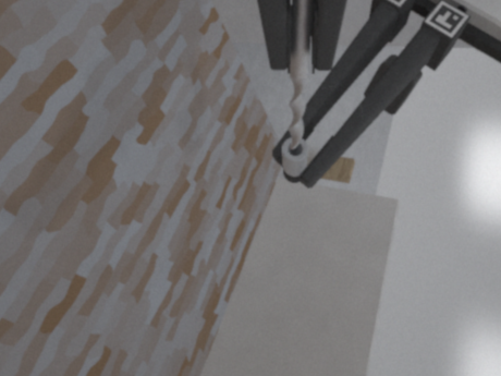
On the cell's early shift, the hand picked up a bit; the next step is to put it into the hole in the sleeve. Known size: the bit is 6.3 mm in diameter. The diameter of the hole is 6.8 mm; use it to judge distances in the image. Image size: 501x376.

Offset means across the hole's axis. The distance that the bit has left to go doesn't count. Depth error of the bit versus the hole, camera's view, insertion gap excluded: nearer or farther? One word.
nearer

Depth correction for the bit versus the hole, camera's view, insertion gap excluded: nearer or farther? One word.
farther

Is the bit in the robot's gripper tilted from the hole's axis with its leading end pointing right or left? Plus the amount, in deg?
Left, 1°

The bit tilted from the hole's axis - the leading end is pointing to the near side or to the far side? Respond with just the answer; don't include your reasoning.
Near side

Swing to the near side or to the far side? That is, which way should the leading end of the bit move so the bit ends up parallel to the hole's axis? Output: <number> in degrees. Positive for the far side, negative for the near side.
+10

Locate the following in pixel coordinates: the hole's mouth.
(295, 148)

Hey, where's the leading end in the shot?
(294, 143)

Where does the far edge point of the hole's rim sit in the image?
(295, 141)

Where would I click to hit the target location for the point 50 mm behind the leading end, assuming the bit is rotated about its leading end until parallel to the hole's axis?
(296, 82)

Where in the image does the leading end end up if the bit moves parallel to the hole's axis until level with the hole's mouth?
(294, 152)
